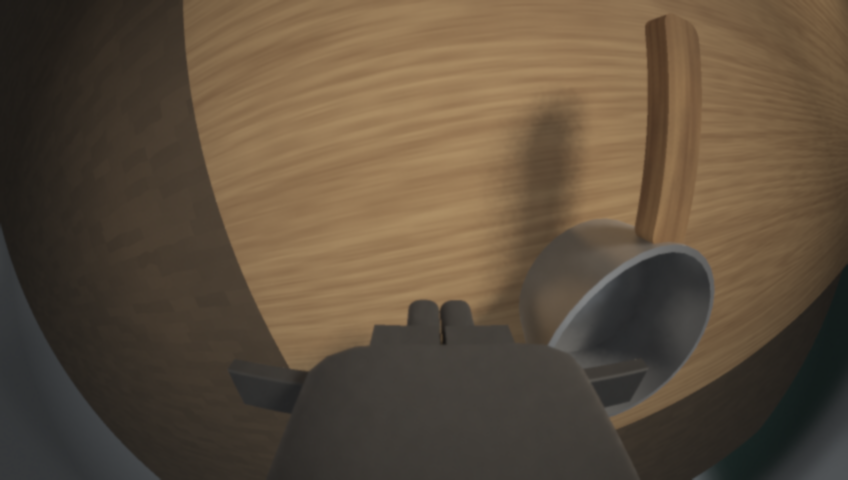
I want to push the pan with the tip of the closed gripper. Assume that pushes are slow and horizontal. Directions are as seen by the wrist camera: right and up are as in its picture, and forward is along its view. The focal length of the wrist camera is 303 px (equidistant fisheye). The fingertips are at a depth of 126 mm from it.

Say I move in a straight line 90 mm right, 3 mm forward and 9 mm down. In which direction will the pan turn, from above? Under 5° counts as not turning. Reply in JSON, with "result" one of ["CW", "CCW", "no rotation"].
{"result": "no rotation"}

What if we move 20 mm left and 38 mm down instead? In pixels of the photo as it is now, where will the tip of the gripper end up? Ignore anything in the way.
(393, 387)

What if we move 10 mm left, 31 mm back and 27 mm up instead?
(413, 244)
